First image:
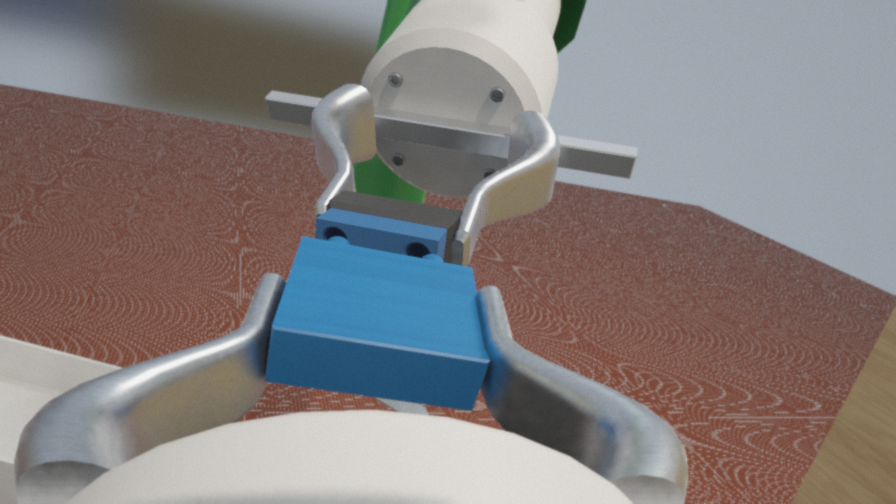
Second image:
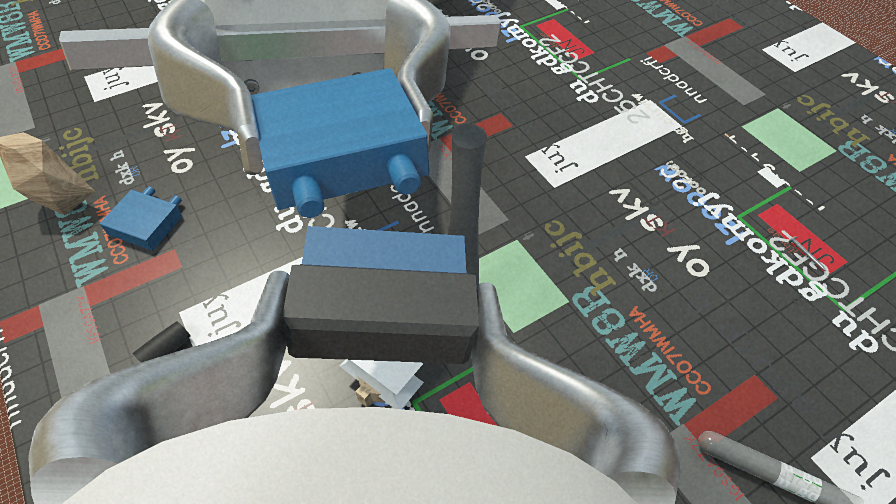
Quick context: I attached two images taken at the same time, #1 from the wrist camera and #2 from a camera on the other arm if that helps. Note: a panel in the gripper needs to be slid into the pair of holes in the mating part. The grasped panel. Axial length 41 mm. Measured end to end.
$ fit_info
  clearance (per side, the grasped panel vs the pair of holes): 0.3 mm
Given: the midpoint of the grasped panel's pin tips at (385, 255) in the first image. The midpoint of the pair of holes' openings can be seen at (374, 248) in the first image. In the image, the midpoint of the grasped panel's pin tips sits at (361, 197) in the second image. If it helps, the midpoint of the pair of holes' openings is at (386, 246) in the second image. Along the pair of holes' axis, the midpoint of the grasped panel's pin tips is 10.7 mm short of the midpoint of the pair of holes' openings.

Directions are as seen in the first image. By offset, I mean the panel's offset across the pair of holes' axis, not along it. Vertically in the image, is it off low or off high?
High
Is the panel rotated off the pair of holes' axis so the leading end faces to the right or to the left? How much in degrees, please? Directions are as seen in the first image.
left, 15.7°
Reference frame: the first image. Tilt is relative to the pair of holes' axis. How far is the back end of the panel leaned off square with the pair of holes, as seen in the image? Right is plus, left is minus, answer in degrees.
15.7°
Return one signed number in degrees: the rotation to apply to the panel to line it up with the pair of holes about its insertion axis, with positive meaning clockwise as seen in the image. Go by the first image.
-7.8
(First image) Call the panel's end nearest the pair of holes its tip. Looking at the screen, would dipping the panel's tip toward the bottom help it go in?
Yes
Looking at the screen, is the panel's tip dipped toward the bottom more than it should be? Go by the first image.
No
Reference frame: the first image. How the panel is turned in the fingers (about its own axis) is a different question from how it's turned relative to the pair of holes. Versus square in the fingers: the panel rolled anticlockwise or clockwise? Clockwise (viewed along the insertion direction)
clockwise
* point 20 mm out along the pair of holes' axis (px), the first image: (344, 278)
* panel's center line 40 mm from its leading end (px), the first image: (377, 369)
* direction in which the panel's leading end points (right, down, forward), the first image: [-0.06, -0.48, 0.88]
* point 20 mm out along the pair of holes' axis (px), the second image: (389, 180)
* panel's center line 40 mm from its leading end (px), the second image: (326, 102)
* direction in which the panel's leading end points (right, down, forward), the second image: [0.32, 0.68, -0.66]
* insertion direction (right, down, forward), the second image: [0.03, 0.78, -0.63]
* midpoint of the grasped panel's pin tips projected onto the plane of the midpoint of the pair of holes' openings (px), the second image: (357, 235)
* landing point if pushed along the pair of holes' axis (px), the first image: (398, 240)
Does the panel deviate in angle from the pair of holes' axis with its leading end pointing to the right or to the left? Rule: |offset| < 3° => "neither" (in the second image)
right
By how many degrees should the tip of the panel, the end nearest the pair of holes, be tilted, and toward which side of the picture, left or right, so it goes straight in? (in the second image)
16.4° to the left
